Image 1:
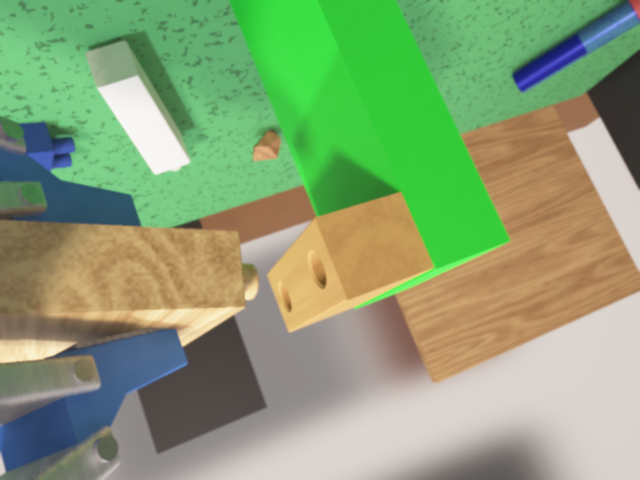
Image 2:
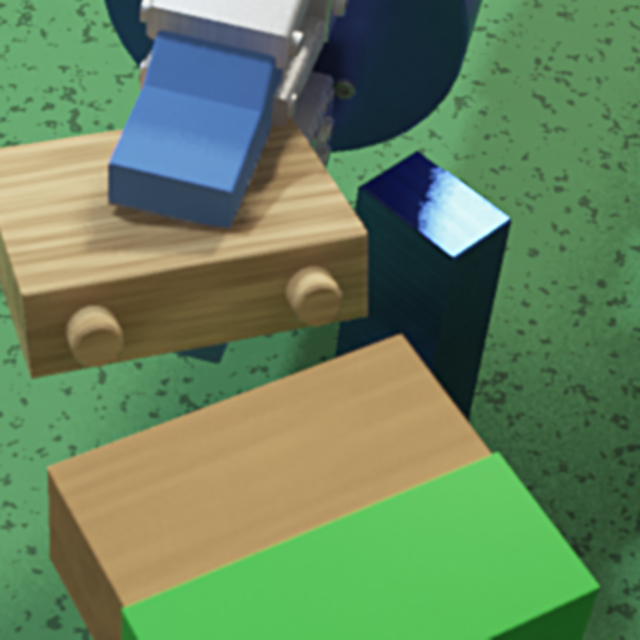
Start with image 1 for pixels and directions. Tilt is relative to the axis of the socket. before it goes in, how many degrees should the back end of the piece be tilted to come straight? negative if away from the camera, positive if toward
-10°

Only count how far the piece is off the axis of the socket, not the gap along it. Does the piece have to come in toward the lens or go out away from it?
out

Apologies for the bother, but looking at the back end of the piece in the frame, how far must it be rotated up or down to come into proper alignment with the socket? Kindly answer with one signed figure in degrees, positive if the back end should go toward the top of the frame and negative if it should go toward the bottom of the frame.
-17°

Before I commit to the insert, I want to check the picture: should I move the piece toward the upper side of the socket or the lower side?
Move it toward the lower side in the picture.

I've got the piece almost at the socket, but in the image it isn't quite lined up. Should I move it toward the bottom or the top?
bottom
